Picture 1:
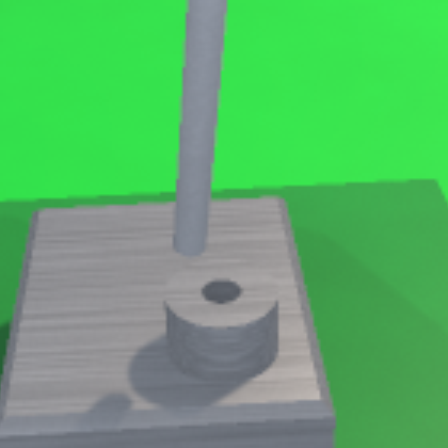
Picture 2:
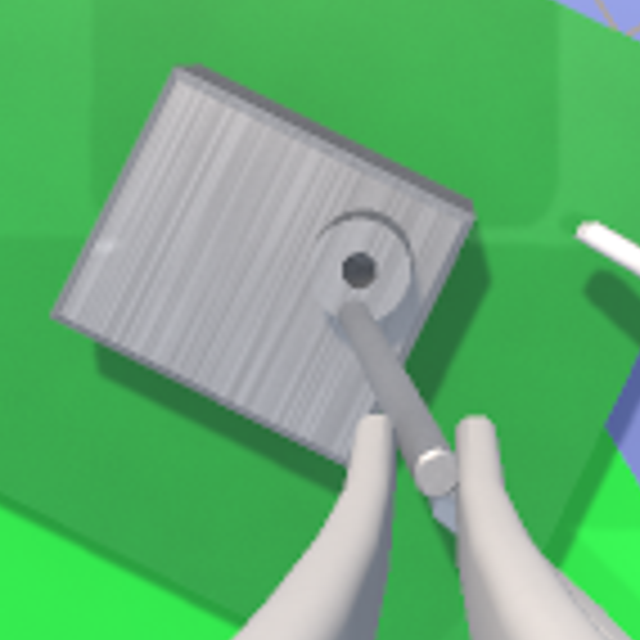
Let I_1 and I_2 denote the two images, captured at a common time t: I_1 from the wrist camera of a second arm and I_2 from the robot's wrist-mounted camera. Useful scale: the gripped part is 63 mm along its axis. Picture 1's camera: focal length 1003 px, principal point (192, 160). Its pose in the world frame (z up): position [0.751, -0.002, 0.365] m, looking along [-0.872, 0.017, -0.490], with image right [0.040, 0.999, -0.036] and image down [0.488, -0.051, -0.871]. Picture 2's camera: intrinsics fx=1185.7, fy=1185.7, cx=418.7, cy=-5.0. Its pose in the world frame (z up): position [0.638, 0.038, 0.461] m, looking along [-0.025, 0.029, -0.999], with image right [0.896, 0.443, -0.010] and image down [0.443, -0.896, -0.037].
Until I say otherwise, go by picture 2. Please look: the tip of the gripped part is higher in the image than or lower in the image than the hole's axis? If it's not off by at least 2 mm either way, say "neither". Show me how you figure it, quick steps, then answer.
Tip at (353, 313), hole at (359, 270)
Gap along the axis ≈ 8.4 mm
Pushed straight in, it lands at (357, 300)
Its miss has a component of 29.5 px toward the bottom of the picture
Scale that way ≈ 6.83 px/mm
Offset = 29.5 / 6.83 = 4.3 mm
=> Lower

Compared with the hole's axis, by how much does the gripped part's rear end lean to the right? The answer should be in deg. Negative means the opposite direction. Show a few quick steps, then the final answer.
Tip at (353, 313)
50 mm back along its center line: (413, 427)
If it were straight, that would be at (320, 430)
The difference has a component of 92.2 px to the right
At about 10.13 px/mm, that's 92.2 / 10.13 = 9.1 mm
Its rear end leans asin(9.1 / 50) = 10° that way, so its tip points to the left
=> +10
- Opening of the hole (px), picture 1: (221, 291)
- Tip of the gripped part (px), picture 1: (189, 247)
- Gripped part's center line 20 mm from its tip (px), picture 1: (198, 121)
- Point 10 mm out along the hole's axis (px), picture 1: (219, 228)
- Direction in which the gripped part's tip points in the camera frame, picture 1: [-0.05, 0.78, 0.62]
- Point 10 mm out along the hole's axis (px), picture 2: (355, 284)
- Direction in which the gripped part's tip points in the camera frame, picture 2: [-0.17, 0.04, 0.98]
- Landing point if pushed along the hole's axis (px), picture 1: (191, 300)

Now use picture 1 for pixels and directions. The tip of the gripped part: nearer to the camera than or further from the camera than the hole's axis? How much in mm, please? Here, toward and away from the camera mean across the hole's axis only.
1.8 mm nearer
